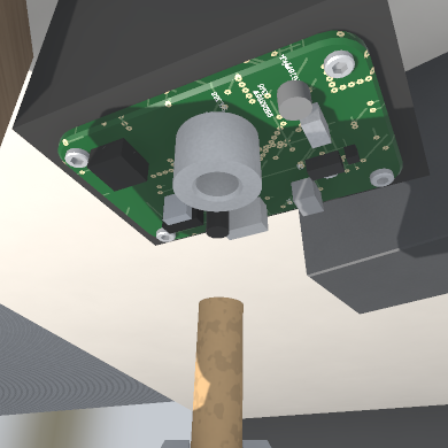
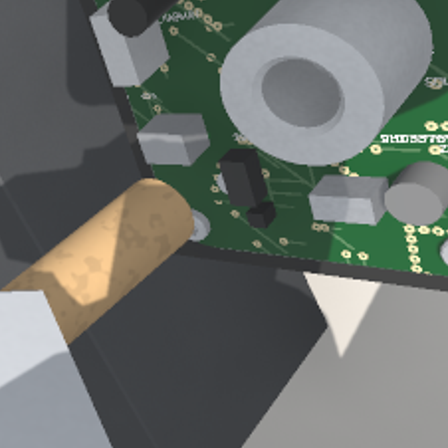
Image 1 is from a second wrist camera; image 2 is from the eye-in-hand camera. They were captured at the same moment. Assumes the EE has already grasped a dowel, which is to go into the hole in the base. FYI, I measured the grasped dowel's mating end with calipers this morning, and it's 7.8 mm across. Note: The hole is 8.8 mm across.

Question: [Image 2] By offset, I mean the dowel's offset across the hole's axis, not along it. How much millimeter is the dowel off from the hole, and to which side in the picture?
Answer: 2.4 mm to the left
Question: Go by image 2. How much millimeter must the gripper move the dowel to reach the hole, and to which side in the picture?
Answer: 2.4 mm to the right
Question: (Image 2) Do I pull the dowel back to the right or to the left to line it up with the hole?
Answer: right
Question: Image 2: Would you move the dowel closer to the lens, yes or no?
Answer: Yes
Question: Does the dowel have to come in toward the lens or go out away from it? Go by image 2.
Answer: in
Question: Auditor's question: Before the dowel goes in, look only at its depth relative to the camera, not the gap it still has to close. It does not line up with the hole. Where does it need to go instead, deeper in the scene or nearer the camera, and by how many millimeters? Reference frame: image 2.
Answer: Nearer the camera, 1.6 mm
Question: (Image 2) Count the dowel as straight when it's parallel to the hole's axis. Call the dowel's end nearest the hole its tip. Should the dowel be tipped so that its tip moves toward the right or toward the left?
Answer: Its tip should move toward the left.
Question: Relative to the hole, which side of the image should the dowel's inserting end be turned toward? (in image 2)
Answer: Left
